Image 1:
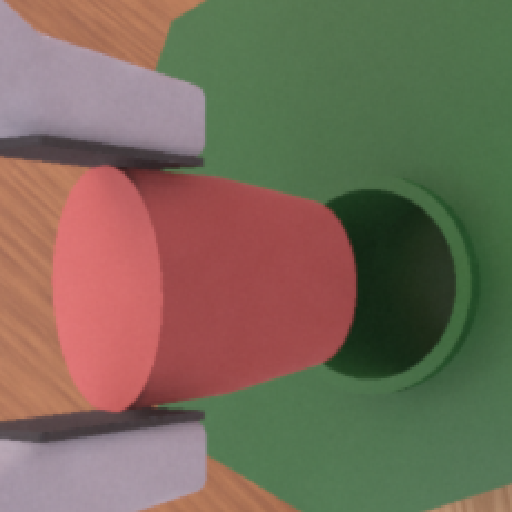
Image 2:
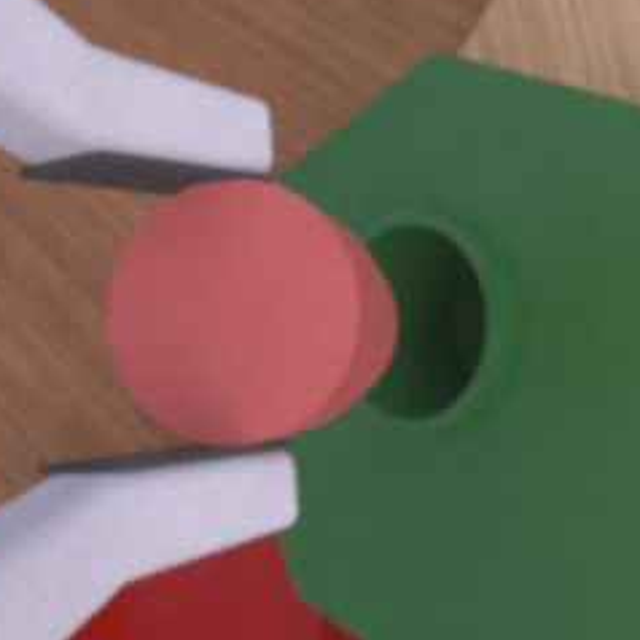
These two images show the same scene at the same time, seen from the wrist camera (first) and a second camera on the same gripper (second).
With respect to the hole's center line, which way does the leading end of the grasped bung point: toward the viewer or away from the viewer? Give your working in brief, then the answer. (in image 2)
If it were straight, the grasped bung would be seen about 44° from end-on
It's seen about 19° from end-on
Its tail end leans 44 - 19 = 25° toward the viewer, so its leading end points away from the viewer
Final answer: away
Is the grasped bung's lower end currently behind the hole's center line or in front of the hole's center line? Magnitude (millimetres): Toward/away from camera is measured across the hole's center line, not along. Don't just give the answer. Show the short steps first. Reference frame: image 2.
Image 2: leading end at (316, 325), hole at (408, 322)
Image 1: leading end at (305, 282), hole at (367, 284)
Let g be the gap along the axis, d the offset away from image 2's camera, and s the offset downward in image 2
s ≈ 0.2 mm
In image 2 it looks 12.8 mm out along the axis: 0.64 g + 0.77 d = 12.8
In image 1 it looks 8.7 mm out along the axis: 0.44 g - 0.9 d - 0.05 s = 8.7
Solving: g = 19.9 mm, d = 0.1 mm
Final answer: behind, 0.1 mm
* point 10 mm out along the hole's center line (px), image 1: (337, 284)
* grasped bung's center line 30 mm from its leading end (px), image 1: (108, 289)
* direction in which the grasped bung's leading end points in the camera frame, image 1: [0.79, -0.04, 0.61]
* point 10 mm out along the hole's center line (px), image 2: (363, 323)
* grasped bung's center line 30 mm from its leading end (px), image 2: (232, 312)
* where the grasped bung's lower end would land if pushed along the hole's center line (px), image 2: (408, 323)
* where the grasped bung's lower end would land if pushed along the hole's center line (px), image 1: (367, 283)
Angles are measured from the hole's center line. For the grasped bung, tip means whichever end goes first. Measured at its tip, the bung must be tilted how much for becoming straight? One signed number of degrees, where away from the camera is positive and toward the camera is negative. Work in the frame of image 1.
+26°
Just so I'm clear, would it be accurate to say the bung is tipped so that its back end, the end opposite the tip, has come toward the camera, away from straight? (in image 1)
No
